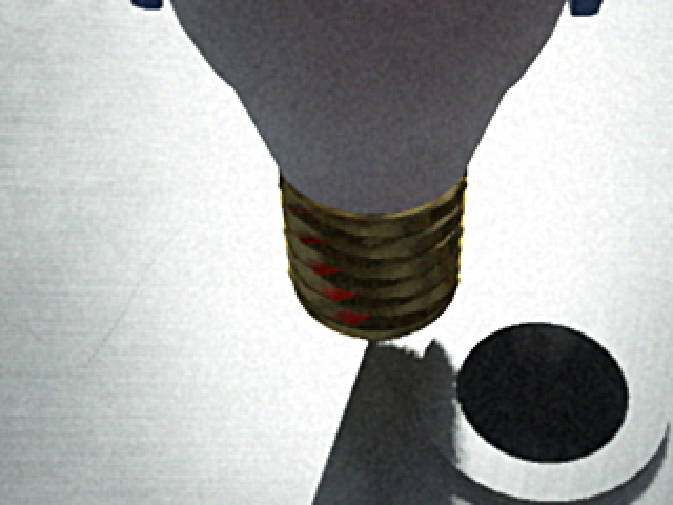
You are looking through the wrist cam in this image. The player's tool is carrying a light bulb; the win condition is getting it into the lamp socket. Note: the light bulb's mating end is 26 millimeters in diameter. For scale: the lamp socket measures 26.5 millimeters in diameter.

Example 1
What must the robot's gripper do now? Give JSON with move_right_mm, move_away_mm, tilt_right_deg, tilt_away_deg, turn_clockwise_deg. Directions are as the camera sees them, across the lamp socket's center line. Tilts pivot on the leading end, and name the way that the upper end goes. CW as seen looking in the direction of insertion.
{"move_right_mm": 26.7, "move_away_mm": -10.9, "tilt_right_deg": 0, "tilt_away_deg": 0, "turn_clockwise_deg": 0}
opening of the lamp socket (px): (543, 389)
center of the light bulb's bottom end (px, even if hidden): (375, 278)
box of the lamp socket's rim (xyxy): [456, 321, 629, 463]
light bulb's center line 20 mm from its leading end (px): (373, 174)
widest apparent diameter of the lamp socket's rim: 174 px
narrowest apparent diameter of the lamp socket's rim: 141 px

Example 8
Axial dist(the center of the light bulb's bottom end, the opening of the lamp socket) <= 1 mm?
no
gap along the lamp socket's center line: 8.7 mm
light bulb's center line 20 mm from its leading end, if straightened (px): (373, 175)
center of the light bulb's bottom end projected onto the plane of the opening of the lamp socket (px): (376, 315)
